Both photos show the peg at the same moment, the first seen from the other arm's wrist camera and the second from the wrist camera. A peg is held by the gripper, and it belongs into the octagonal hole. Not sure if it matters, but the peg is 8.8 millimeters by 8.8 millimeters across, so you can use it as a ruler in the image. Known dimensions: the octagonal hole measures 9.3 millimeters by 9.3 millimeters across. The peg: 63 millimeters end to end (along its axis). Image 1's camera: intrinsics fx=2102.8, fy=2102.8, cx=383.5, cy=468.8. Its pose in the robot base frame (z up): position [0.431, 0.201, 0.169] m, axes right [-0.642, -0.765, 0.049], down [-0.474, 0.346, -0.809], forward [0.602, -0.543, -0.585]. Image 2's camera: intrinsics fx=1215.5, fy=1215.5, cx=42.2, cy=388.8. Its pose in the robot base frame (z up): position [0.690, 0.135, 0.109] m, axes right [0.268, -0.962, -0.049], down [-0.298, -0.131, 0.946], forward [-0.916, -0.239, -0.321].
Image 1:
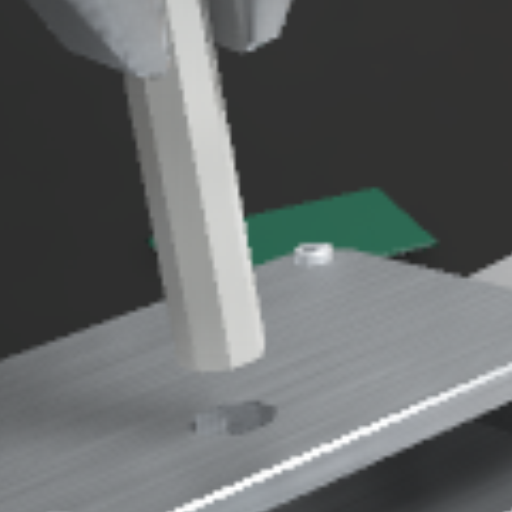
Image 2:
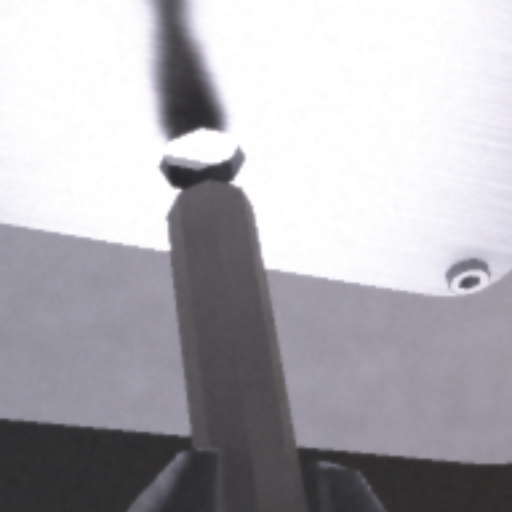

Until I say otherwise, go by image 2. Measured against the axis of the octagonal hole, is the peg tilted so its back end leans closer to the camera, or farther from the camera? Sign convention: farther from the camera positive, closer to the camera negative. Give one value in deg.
0
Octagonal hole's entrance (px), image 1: (232, 418)
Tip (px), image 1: (222, 356)
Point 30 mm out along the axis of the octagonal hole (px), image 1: (184, 146)
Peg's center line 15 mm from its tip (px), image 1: (197, 219)
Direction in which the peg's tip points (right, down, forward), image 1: [0.14, 0.91, 0.39]
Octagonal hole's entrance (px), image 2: (202, 162)
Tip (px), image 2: (209, 211)
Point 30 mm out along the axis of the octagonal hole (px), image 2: (234, 386)
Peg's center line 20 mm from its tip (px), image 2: (231, 361)
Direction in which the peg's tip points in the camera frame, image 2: [-0.03, -0.82, 0.57]
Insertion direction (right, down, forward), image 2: [-0.03, -0.82, 0.57]
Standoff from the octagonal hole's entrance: 7.2 mm
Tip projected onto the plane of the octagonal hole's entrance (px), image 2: (202, 162)
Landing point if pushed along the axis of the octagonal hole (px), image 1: (233, 418)
